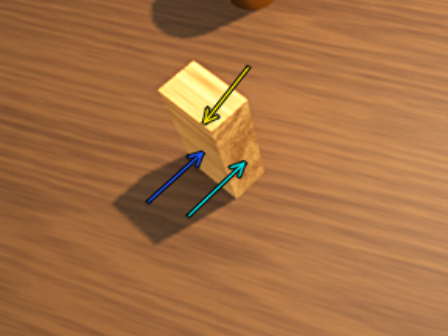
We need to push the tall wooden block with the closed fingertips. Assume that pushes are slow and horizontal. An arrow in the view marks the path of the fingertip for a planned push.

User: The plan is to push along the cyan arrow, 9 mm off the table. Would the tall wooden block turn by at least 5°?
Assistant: Yes.
